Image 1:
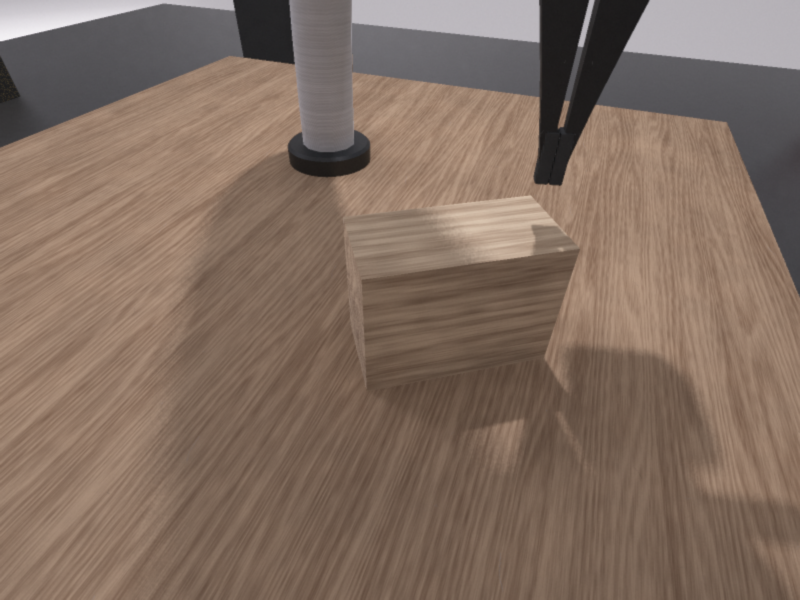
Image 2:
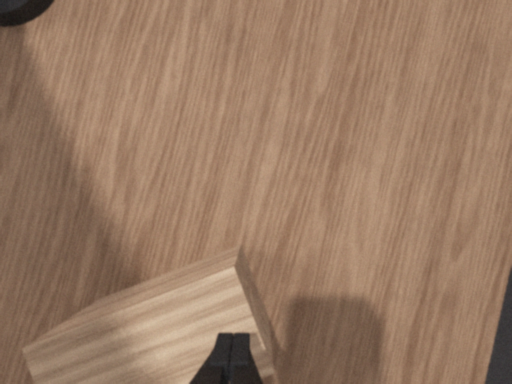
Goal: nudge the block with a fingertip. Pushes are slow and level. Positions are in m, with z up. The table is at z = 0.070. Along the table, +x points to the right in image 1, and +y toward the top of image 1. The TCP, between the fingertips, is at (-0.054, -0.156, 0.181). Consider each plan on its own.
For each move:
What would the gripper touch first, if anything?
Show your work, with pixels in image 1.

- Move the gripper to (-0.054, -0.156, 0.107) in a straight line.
Path of the gripper's tip: (547, 181) to (521, 285)
Height above the table: 0.111 m to 0.037 m
After 0.025 m, a finger hits the block at (548, 218).
Answer: The block

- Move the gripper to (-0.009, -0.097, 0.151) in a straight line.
Path of the gripper's tip: (547, 181) to (582, 181)
Height above the table: 0.111 m to 0.081 m
Nothing is in the way.
Answer: Nothing

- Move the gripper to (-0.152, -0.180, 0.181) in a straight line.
Path of the gripper's tip: (547, 181) to (363, 200)
Height above the table: 0.111 m to 0.111 m
Nothing is in the way.
Answer: Nothing

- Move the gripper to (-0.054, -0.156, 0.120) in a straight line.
Path of the gripper's tip: (547, 181) to (525, 269)
Height above the table: 0.111 m to 0.050 m
After 0.025 m, a finger hits the block at (548, 218).
Answer: The block

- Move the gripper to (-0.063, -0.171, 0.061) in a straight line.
Path of the gripper's tip: (547, 181) to (500, 351)
Height above the table: 0.111 m to -0.009 m
After 0.025 m, a finger hits the block at (546, 221).
Answer: The block
